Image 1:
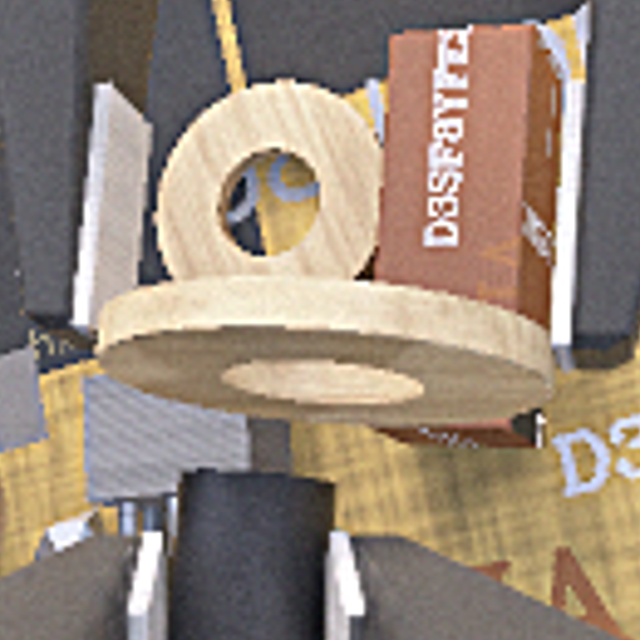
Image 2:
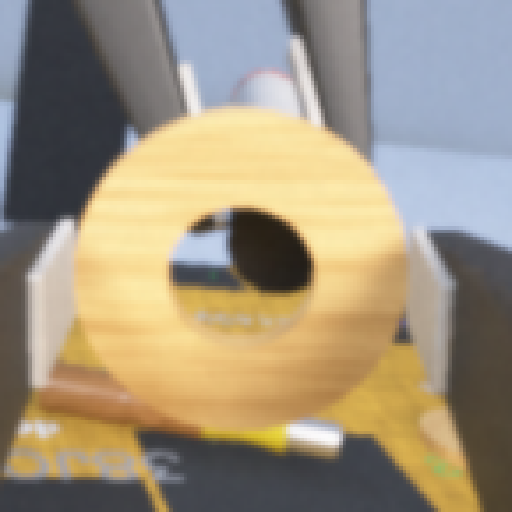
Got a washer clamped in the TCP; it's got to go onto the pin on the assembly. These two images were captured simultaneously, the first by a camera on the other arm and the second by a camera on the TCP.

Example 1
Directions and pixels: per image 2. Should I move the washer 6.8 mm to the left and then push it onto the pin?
No. That move goes the wrong way. Tilt the washer's rear end 2° toward the viewer, pivoting on its leading end. Shift the washer 6.8 mm to the right. Then guide it straight on.

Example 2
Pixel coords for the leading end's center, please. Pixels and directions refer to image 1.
x=322, y=383

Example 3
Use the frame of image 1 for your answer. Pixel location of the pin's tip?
x=258, y=479

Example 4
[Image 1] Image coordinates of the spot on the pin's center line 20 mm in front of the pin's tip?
x=272, y=314

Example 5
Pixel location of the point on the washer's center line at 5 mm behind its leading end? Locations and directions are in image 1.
x=325, y=342

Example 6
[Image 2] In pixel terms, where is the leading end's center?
x=241, y=266

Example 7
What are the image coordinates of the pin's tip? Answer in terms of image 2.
x=280, y=244

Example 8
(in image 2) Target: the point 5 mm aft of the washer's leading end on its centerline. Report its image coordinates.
x=241, y=276

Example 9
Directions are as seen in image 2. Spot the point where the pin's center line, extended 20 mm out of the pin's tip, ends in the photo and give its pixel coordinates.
x=283, y=278

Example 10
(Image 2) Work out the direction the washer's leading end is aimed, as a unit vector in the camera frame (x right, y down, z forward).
[-0.02, -0.23, 0.97]

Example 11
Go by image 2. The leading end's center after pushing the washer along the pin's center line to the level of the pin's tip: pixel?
x=241, y=246

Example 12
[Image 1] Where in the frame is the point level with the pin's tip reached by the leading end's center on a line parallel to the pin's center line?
x=314, y=483
